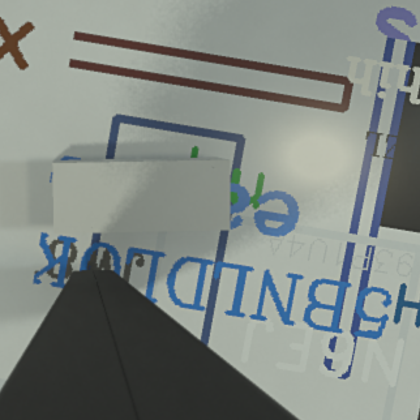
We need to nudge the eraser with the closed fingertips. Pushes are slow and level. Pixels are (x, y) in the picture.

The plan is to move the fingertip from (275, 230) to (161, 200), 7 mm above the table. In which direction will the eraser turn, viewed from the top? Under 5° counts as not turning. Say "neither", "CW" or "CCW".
neither
